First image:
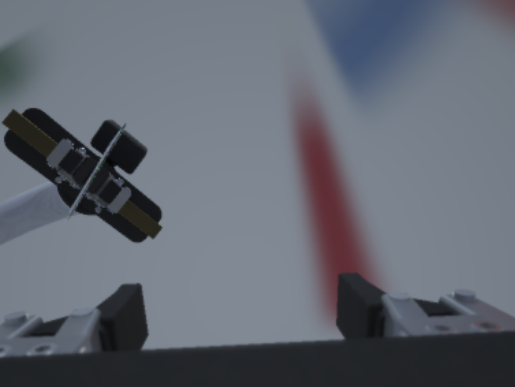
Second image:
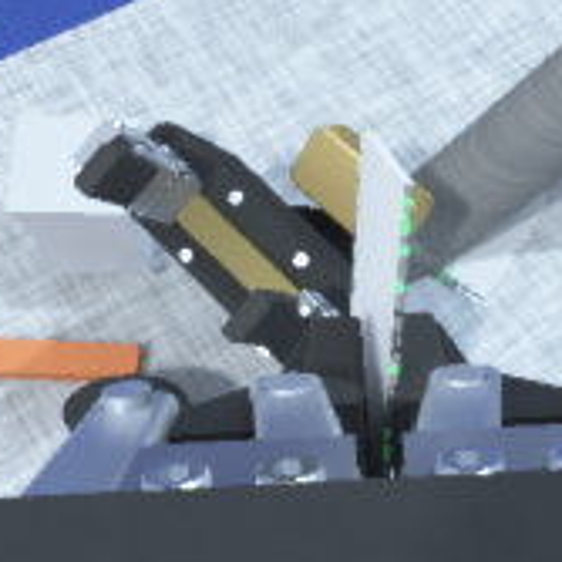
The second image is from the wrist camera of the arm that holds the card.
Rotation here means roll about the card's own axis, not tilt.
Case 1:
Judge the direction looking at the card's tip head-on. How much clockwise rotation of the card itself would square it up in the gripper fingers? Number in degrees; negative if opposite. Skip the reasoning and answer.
+7
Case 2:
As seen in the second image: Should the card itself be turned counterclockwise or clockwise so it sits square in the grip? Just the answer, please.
counterclockwise
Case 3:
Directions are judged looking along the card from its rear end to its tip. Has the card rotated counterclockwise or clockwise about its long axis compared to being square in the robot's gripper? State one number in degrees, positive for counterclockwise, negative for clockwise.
-7
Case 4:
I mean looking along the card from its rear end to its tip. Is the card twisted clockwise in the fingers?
yes
